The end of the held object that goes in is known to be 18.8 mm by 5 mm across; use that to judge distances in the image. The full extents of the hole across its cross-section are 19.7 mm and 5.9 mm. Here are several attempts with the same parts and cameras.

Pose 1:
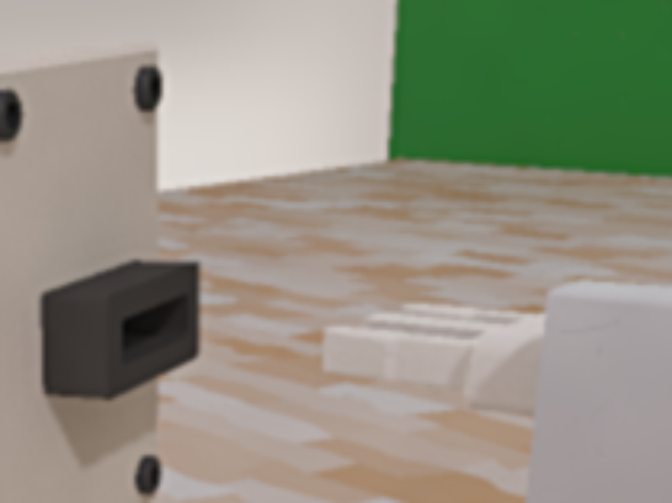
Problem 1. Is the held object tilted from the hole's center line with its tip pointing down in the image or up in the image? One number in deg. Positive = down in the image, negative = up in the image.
-3

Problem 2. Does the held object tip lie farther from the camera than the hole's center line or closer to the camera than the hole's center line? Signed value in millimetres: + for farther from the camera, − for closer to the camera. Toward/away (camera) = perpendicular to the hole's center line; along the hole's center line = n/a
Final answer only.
-6.4

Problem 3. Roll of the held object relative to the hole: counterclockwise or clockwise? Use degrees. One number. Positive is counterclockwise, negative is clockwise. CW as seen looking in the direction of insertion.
0

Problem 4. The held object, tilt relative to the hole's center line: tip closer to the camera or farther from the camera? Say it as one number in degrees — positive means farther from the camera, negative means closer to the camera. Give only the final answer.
14

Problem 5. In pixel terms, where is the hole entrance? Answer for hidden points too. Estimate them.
[155, 328]

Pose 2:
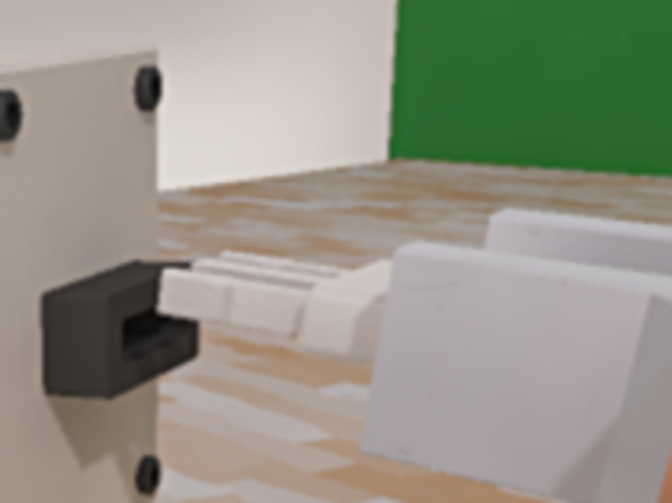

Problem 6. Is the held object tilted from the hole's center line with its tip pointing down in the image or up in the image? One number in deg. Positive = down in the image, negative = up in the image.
-7

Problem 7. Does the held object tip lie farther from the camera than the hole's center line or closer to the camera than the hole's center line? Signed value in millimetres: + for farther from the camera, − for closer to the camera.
-5.2

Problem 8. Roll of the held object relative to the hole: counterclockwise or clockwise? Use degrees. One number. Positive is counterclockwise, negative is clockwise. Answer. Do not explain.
-1

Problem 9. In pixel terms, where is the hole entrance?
[155, 328]

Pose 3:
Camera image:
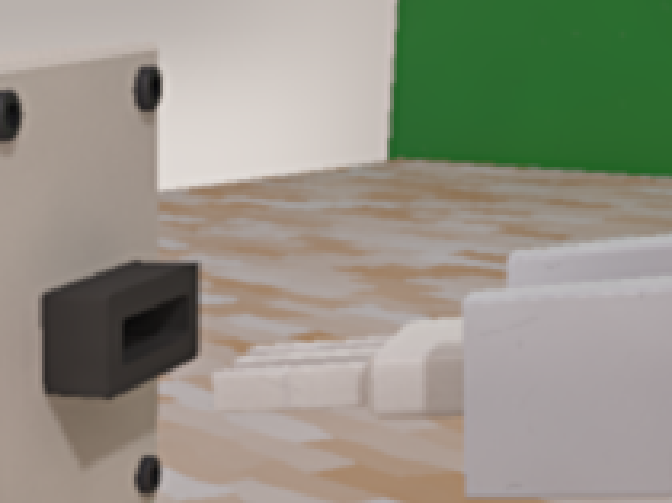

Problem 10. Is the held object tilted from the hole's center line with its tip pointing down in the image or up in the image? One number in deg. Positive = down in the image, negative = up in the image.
7

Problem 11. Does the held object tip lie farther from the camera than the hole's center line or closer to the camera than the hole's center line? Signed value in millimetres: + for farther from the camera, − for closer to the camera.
1.2

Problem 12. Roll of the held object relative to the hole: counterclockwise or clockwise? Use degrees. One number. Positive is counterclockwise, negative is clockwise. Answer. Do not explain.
0

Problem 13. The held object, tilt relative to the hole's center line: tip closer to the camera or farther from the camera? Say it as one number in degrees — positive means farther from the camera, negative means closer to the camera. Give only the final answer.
-6

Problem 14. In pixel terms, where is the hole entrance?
[155, 328]

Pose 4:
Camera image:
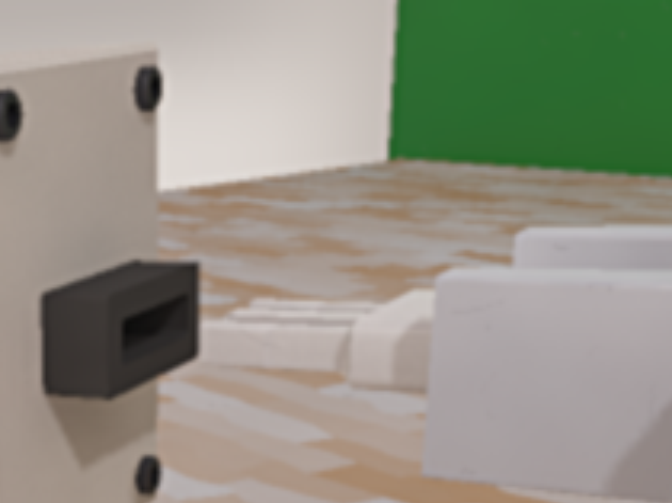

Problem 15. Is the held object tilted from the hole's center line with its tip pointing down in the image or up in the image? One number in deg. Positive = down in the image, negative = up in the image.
0

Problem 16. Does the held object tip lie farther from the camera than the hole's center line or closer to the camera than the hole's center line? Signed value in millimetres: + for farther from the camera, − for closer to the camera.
0.0

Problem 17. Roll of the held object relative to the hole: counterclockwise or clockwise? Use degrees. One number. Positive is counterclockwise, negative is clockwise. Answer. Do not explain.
0

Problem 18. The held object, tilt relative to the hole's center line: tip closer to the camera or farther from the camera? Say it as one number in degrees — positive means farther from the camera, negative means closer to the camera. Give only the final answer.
0

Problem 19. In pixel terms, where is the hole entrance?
[155, 328]

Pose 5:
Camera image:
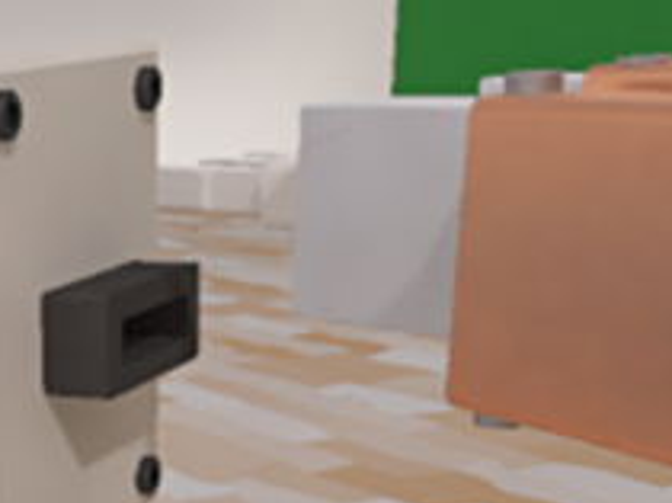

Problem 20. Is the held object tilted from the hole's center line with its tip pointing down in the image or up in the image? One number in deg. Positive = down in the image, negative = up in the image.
-3

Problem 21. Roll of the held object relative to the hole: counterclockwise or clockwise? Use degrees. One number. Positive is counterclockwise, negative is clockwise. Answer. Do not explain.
0

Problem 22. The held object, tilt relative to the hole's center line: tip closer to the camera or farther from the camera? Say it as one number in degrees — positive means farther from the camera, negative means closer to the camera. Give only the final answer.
20

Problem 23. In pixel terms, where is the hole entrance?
[155, 328]

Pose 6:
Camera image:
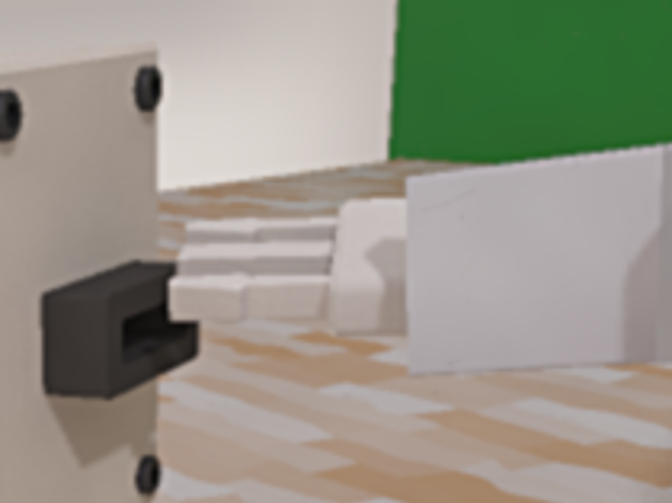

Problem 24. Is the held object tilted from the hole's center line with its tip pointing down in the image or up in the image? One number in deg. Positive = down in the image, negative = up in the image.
3

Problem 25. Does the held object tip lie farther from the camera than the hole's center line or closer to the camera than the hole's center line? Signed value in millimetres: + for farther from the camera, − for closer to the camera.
-1.4

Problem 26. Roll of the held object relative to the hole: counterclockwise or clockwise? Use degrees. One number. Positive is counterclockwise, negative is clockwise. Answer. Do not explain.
18

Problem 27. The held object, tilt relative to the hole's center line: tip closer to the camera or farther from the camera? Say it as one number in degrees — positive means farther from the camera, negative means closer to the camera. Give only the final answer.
-18

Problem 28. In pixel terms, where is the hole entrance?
[155, 328]

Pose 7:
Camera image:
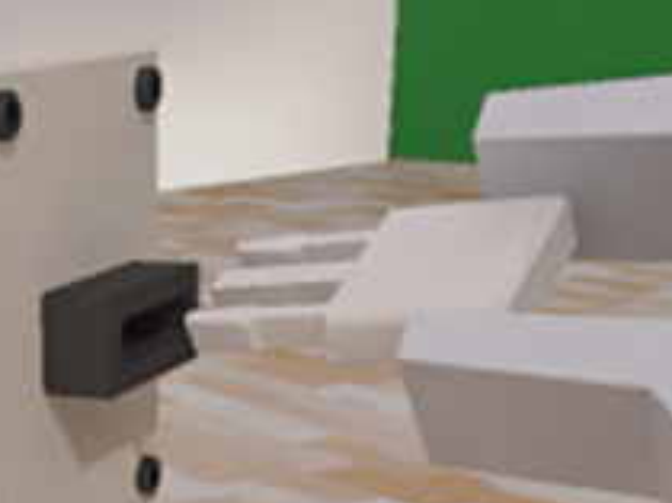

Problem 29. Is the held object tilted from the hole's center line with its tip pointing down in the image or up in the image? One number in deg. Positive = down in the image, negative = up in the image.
4

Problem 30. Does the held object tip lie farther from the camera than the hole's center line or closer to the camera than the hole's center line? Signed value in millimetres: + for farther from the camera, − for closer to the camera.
3.2

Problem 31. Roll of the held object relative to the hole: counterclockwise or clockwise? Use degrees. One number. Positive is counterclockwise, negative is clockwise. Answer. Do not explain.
25

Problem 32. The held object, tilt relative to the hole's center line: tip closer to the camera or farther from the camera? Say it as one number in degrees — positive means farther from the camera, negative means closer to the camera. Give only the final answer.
6

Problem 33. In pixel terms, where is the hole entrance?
[155, 328]

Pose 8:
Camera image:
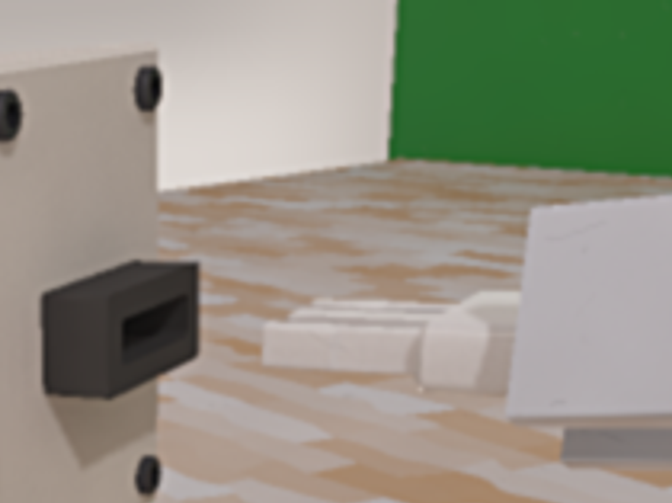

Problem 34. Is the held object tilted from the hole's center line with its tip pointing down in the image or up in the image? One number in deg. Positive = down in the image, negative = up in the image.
0

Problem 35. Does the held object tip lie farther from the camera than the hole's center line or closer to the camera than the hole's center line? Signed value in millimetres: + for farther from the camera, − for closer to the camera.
0.0

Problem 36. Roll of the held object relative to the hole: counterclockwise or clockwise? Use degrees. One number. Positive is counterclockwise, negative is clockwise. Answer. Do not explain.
0

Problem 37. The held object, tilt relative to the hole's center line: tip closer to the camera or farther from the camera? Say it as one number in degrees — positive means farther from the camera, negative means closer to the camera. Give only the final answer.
0

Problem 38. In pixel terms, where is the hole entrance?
[155, 328]
